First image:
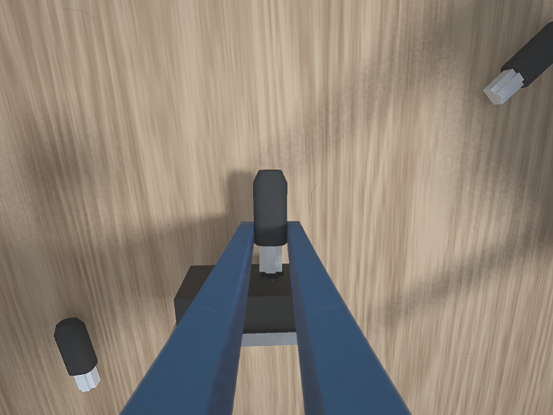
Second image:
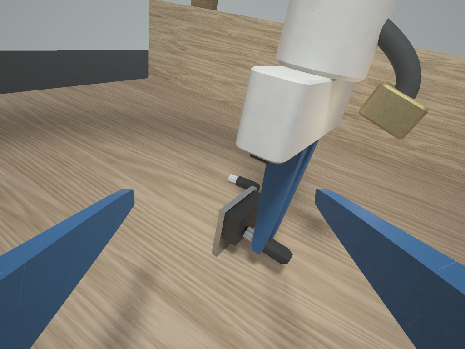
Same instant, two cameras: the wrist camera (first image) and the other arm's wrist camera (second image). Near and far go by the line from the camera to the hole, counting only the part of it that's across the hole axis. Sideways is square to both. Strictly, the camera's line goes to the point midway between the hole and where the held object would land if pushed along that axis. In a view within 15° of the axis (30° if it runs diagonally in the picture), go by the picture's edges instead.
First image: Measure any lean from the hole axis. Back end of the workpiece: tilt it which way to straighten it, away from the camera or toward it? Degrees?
Toward the camera, 3°

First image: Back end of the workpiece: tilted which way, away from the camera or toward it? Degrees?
Away from the camera, 3°

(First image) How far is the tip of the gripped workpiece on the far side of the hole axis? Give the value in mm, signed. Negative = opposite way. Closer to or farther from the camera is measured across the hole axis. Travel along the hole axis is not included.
0.2
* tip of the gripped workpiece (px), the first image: [270, 269]
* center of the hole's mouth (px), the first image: [272, 273]
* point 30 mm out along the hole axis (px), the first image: [271, 219]
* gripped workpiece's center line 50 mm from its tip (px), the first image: [270, 175]
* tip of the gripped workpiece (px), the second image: [246, 231]
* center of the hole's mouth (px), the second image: [244, 230]
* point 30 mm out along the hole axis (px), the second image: [268, 244]
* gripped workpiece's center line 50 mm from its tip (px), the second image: [287, 258]
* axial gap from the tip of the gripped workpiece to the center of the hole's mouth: 2.2 mm
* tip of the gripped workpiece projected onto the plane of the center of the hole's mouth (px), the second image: [244, 230]
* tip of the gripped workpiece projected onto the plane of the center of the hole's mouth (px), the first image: [270, 273]

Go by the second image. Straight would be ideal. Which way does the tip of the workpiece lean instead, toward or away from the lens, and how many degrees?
Toward the lens, 2°
